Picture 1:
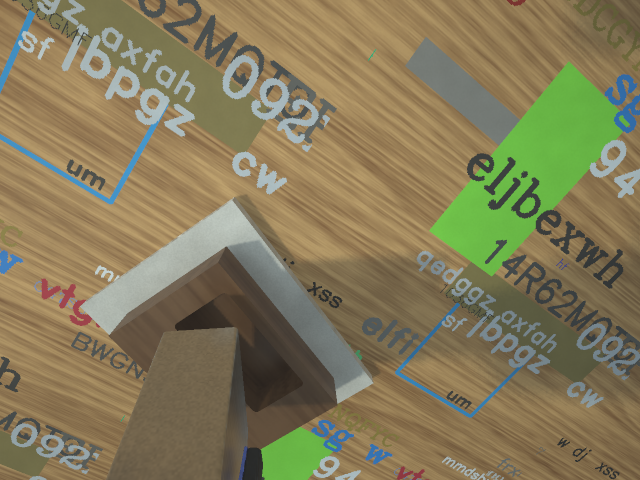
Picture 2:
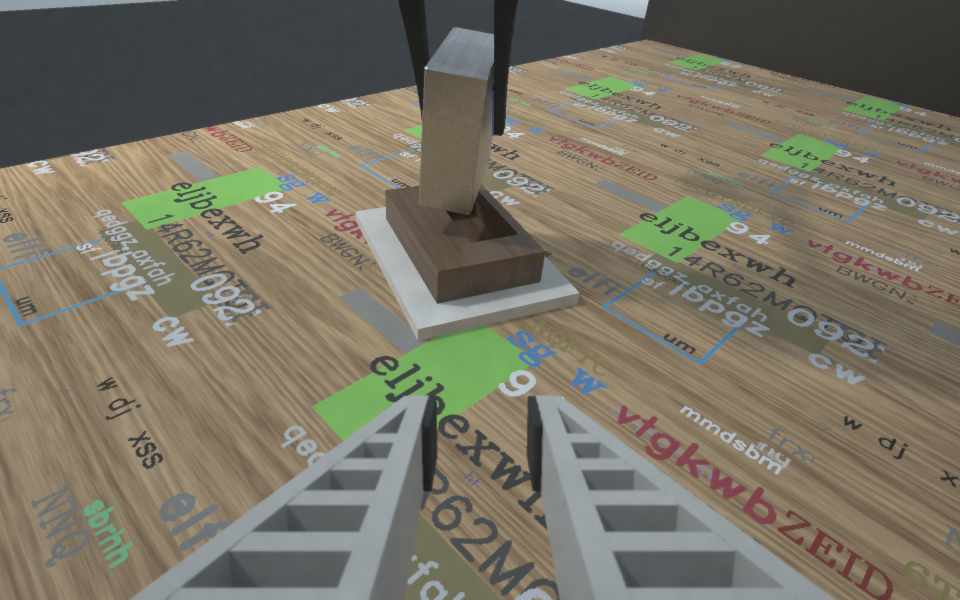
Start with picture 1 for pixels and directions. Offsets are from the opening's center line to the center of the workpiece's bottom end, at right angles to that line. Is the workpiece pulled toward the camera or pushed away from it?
pushed
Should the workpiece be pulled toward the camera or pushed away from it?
pulled
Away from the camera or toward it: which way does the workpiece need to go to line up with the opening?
toward
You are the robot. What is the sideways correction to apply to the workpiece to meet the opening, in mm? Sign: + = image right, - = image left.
+9.3 mm
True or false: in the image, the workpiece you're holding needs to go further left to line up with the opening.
False
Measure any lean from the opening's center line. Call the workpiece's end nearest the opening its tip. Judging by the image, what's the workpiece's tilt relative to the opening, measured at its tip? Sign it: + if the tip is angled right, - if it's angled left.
-5°
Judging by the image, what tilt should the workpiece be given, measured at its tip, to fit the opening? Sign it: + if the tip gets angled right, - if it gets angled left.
5°
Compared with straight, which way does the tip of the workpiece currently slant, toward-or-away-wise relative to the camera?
Toward the camera
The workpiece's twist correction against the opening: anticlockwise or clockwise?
The twist correction is anticlockwise.
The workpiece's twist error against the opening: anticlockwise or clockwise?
The twist error is clockwise.
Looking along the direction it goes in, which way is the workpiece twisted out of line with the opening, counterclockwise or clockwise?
It's twisted 34° clockwise out of line.
